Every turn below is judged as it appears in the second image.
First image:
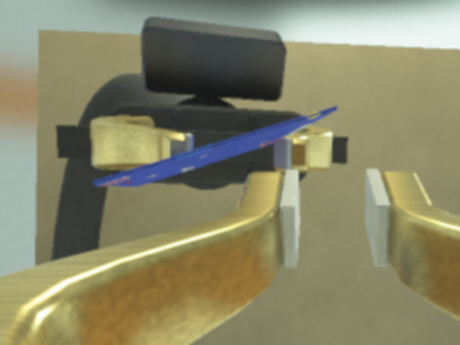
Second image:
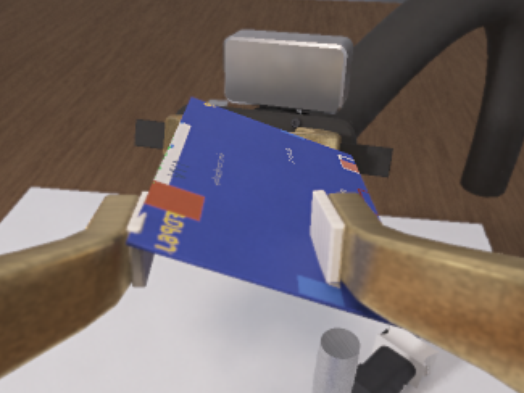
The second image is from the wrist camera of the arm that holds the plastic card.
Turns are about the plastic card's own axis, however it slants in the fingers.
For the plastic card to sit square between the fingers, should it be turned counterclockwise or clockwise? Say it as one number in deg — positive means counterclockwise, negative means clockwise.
19
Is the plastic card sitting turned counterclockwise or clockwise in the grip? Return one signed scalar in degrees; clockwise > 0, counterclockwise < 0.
19
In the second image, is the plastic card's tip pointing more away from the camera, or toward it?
Away
